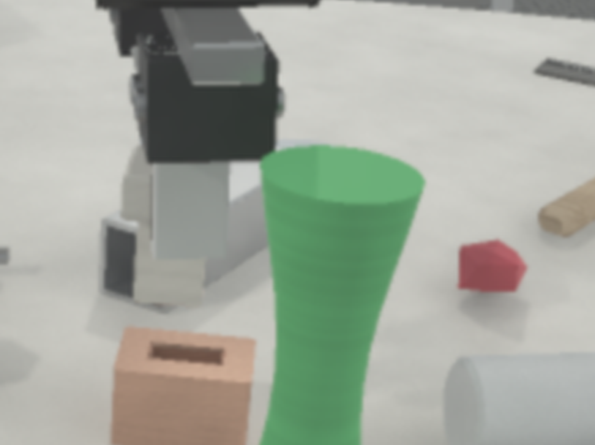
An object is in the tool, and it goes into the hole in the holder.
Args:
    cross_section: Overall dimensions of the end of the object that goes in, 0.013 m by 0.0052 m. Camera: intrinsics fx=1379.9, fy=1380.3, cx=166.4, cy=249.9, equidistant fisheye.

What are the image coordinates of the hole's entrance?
[186, 353]
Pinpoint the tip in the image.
[168, 300]
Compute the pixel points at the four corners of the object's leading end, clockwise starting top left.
[138, 293], [199, 298], [198, 307], [136, 302]
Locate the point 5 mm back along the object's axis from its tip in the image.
[169, 276]
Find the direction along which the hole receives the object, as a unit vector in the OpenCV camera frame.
[-0.06, 0.92, 0.40]
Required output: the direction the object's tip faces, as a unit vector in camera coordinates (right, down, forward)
[-0.06, 0.92, 0.40]
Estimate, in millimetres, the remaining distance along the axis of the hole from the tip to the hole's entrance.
11.3 mm
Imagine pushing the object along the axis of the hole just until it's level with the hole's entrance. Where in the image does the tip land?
[165, 352]
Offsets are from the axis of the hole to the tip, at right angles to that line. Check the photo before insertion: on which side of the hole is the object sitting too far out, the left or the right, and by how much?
The left, 4.3 mm
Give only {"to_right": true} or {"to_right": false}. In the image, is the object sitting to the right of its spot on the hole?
{"to_right": false}
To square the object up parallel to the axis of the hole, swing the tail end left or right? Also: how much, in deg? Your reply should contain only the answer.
0 deg
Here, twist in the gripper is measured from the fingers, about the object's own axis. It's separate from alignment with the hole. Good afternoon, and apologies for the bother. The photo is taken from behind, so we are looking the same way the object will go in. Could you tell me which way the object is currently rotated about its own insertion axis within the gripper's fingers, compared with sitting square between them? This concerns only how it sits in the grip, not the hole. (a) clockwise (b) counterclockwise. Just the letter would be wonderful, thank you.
a
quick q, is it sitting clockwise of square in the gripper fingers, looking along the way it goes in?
yes
